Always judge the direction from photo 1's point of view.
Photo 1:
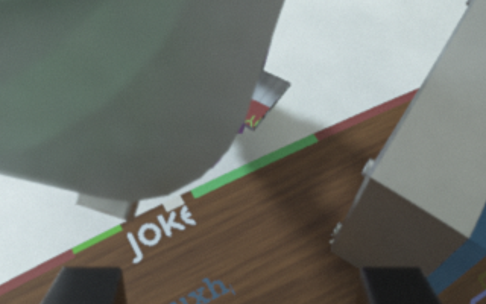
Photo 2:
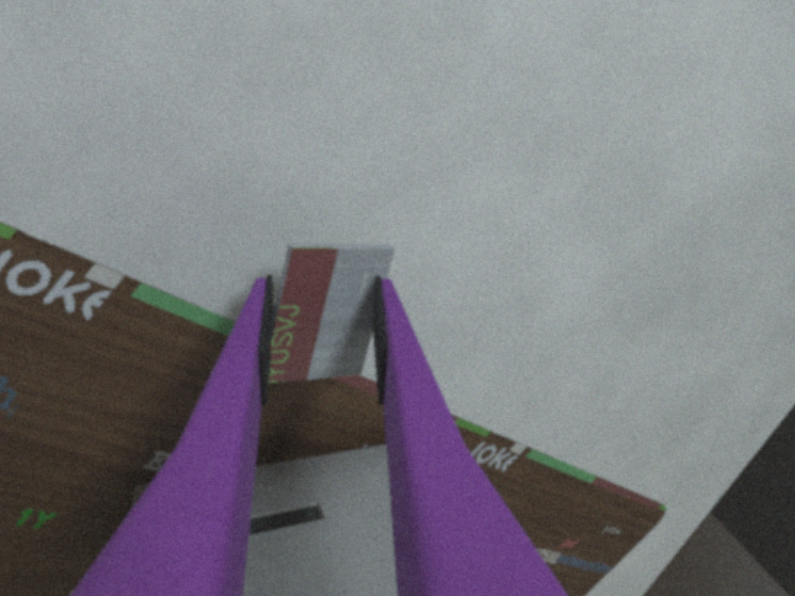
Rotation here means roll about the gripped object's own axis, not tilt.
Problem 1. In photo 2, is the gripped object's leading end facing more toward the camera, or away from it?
away
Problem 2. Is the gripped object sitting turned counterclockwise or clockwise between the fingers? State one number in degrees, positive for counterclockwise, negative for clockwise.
-24.2
